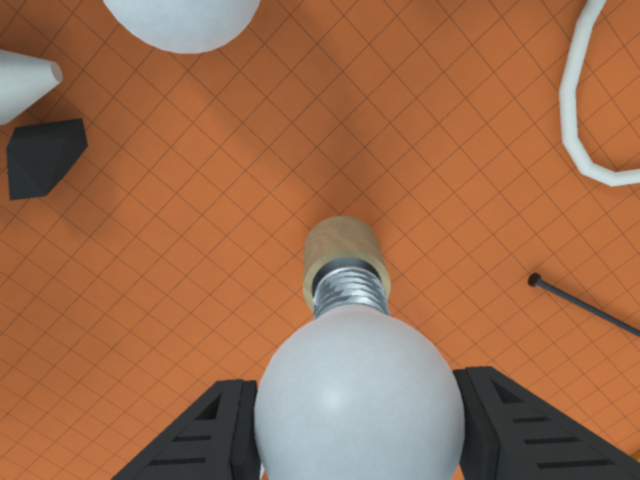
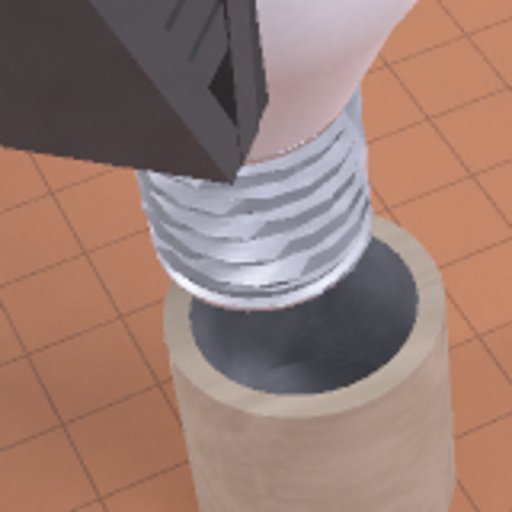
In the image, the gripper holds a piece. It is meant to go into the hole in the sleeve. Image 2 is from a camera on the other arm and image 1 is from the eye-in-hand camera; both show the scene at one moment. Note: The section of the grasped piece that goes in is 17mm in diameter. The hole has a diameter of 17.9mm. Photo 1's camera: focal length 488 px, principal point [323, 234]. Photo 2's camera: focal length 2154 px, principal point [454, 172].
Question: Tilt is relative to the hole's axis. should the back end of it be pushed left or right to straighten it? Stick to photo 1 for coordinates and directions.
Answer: right
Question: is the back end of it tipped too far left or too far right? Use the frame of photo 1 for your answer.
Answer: left
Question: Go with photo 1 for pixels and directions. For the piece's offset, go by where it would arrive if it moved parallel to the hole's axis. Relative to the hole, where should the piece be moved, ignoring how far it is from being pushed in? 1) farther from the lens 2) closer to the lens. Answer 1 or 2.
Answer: 1
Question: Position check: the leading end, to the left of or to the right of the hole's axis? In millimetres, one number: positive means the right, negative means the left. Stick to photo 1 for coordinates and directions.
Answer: 0.4
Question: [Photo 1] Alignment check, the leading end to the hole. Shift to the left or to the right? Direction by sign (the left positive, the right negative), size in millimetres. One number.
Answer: 0.4
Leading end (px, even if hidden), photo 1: [349, 296]
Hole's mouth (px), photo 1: [346, 288]
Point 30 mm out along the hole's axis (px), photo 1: [358, 366]
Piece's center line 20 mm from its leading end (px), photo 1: [353, 349]
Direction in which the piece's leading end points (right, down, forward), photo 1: [0.01, -0.40, 0.91]
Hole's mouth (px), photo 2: [304, 305]
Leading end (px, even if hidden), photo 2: [263, 230]
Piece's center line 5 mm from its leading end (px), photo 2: [256, 186]
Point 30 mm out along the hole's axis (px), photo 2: [266, 14]
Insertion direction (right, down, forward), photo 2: [0.04, 0.70, 0.71]
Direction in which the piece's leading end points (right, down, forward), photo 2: [0.05, 0.67, 0.74]
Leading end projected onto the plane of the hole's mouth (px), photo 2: [273, 299]
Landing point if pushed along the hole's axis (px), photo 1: [347, 280]
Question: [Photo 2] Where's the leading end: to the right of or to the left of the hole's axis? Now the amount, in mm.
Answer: Left, 2.3 mm
